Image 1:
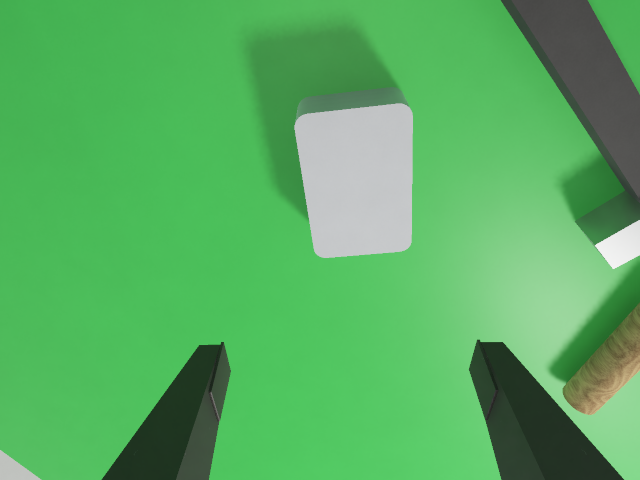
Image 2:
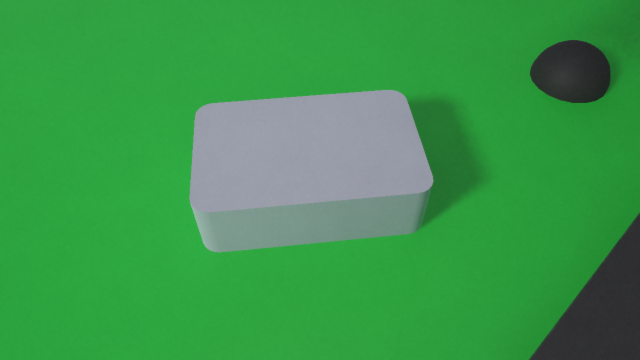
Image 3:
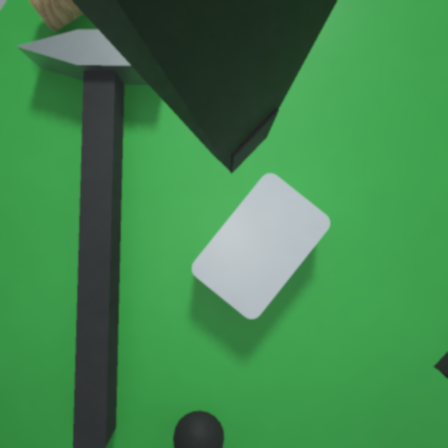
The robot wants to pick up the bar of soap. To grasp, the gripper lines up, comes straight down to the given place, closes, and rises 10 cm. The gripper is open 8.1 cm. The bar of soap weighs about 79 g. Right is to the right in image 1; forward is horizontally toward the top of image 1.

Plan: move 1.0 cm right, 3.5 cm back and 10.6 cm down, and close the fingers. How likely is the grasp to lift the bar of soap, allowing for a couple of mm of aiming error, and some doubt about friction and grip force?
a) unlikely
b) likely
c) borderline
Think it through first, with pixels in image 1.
Open fingertips: [286, 248] and [426, 246]
Their height above the table: 0.8 cm
Way in: clear.
The fingers overlap it by 1.6 cm from their tips.
They meet a corner or a slope.
That's too steep for friction to hold.
Answer: a

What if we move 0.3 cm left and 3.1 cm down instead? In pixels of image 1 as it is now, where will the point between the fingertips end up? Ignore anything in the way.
[338, 291]

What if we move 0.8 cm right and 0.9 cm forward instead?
[374, 336]

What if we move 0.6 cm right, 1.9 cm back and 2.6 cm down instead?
[360, 334]

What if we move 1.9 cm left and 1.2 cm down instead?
[294, 326]

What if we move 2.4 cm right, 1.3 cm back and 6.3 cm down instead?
[392, 265]

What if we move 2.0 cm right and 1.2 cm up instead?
[415, 387]

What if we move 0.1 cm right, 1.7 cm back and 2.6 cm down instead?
[347, 330]

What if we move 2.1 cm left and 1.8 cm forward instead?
[283, 316]
